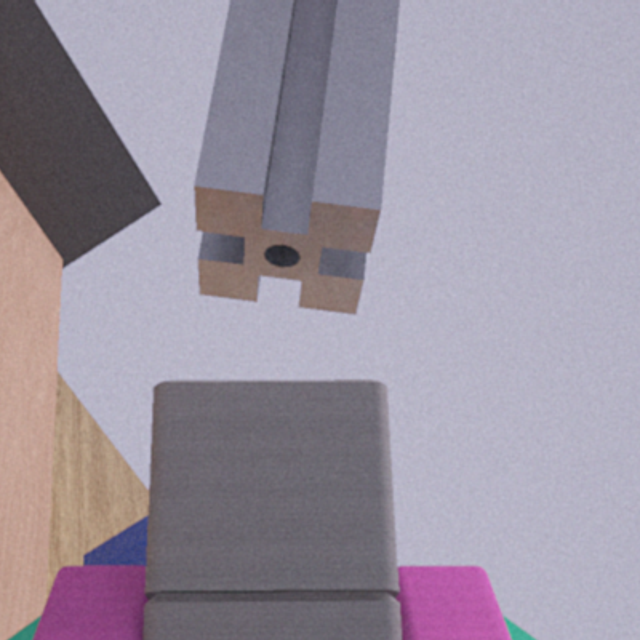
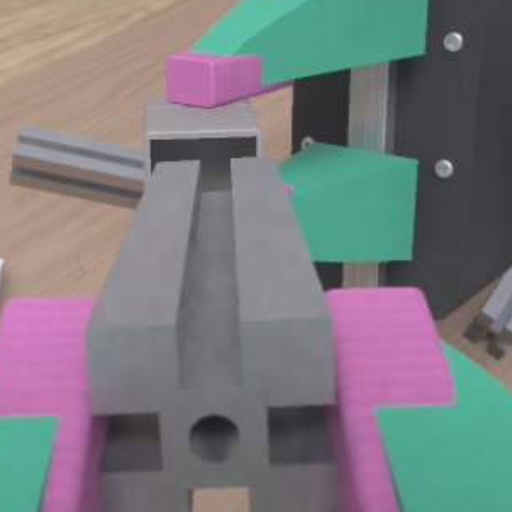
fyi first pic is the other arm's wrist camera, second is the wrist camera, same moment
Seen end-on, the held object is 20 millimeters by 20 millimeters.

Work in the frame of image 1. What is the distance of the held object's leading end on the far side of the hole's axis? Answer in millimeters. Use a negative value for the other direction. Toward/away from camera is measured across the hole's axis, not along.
-1.4
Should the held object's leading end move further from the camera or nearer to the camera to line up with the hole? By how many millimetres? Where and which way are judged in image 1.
1.4 mm further
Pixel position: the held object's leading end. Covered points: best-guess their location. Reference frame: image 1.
(282, 256)
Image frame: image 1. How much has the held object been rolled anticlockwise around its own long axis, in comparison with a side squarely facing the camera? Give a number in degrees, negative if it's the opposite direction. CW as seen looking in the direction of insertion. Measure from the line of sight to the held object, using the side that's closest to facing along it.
-2
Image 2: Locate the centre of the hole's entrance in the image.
(204, 189)
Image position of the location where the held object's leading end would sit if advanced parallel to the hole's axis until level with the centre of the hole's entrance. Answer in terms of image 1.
(284, 419)
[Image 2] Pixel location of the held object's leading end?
(218, 216)
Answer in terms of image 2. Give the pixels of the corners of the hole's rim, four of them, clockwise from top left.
(149, 139), (256, 136), (256, 236), (153, 240)
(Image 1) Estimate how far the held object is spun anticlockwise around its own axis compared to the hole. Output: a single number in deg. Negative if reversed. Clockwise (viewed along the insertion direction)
2
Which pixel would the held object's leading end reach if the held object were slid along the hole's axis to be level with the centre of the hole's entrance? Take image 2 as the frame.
(211, 181)
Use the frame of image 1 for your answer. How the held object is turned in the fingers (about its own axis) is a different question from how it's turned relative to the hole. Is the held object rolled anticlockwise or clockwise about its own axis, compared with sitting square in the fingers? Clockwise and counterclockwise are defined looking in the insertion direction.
Anticlockwise
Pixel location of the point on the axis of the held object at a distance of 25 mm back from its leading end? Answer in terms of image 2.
(217, 251)
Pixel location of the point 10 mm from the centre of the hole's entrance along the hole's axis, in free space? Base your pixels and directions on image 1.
(269, 343)
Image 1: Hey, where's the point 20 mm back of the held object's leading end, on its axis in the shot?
(300, 125)
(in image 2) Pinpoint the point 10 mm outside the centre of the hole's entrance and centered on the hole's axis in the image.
(207, 205)
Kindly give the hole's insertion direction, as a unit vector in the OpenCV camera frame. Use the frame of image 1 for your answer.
[0.01, 0.94, -0.33]
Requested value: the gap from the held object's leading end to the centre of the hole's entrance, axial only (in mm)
20.5
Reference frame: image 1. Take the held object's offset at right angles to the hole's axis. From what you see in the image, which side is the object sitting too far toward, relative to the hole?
The right
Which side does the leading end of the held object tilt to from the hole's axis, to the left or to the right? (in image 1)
Left
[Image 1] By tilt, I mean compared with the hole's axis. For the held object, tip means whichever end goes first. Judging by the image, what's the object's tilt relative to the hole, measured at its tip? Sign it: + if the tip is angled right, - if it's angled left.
-7°
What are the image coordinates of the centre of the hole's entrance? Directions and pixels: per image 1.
(269, 424)
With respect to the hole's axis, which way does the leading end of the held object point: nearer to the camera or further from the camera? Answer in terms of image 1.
Nearer
